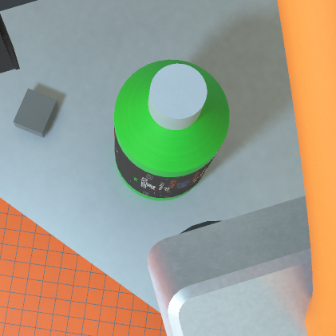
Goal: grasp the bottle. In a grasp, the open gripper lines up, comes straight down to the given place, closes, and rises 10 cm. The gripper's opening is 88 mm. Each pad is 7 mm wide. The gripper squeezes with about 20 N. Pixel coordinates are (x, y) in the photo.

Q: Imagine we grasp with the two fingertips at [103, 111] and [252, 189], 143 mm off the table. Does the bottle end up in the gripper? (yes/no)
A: no
